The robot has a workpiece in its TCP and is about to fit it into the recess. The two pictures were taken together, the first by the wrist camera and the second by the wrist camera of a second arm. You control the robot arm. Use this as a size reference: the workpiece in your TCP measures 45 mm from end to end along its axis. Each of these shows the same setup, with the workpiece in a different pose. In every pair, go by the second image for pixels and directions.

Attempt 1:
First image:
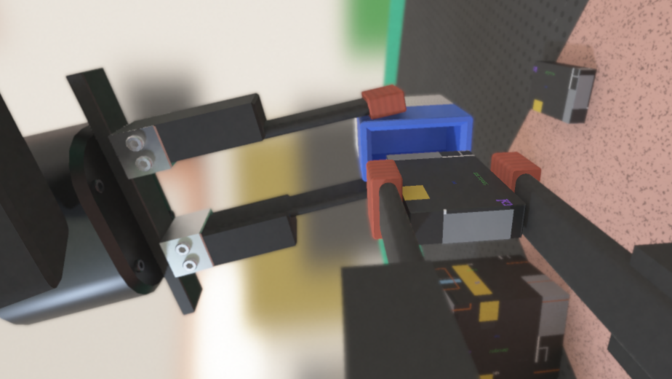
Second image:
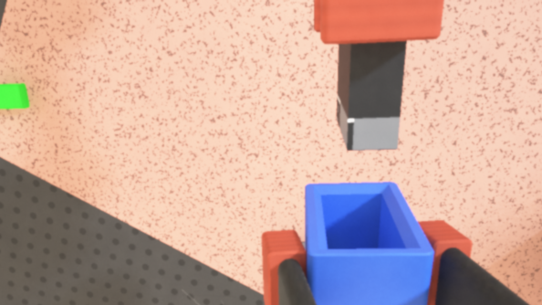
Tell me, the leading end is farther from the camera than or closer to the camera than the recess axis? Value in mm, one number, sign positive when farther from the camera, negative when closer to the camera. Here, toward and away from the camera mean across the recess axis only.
0

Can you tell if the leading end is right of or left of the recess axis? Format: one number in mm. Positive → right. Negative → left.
0
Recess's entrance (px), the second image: (358, 212)
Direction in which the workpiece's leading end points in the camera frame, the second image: [0.05, 0.89, 0.46]

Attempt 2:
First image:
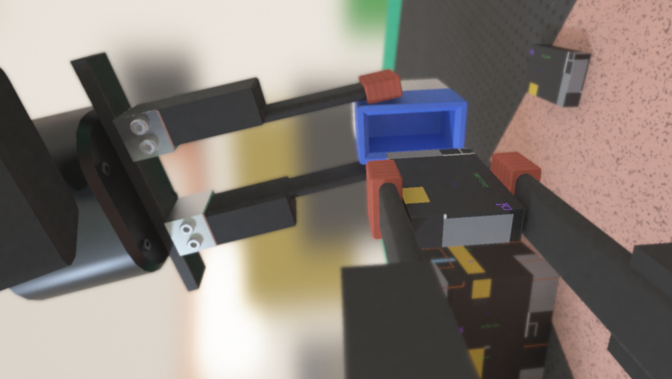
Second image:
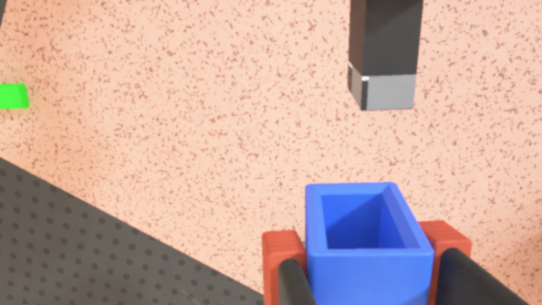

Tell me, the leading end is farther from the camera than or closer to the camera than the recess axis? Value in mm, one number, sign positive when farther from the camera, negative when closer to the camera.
+1

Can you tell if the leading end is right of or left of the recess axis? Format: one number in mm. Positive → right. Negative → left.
+2
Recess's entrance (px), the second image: (358, 212)
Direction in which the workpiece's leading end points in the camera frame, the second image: [0.05, 0.89, 0.46]

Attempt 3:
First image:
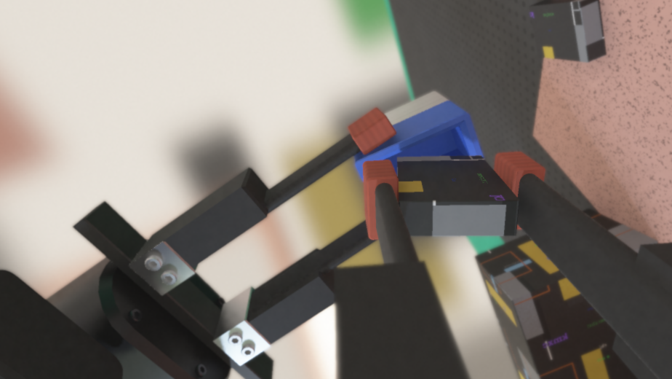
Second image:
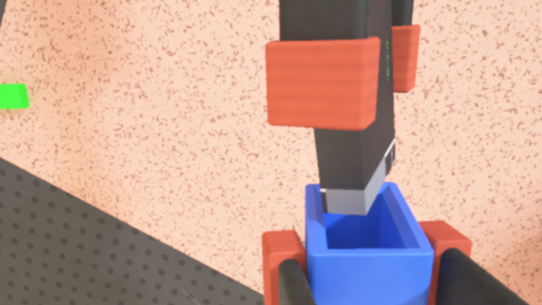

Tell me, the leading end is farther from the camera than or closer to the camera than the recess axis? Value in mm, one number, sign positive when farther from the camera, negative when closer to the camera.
+5

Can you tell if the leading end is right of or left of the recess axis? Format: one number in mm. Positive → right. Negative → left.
0
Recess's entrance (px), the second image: (358, 212)
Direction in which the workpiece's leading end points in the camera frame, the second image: [0.18, 0.83, 0.53]
